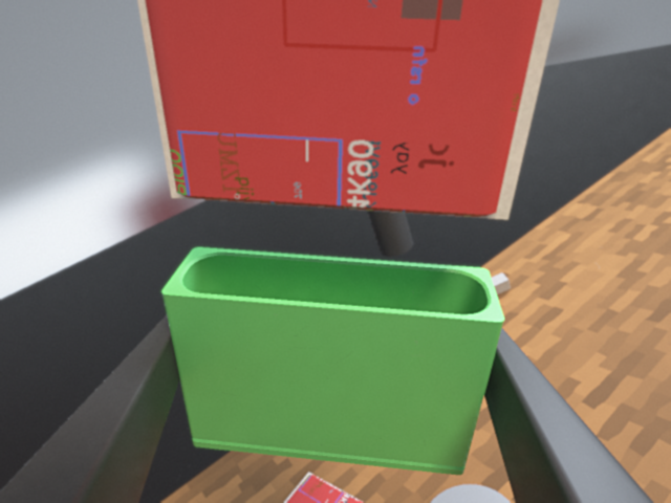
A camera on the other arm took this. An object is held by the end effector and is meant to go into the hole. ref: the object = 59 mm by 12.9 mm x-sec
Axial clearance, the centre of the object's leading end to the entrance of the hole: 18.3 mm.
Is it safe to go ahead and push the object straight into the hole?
Yes. It's lined up and straight, so guide it straight in.
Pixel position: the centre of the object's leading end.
(335, 195)
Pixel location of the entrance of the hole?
(332, 280)
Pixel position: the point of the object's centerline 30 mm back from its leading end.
(339, 9)
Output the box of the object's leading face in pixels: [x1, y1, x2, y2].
[177, 176, 499, 216]
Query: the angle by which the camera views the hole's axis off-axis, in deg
56 deg
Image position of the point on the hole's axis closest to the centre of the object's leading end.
(334, 196)
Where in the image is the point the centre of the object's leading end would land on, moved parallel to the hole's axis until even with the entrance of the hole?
(333, 279)
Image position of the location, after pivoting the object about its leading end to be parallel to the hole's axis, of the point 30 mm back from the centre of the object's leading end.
(339, 9)
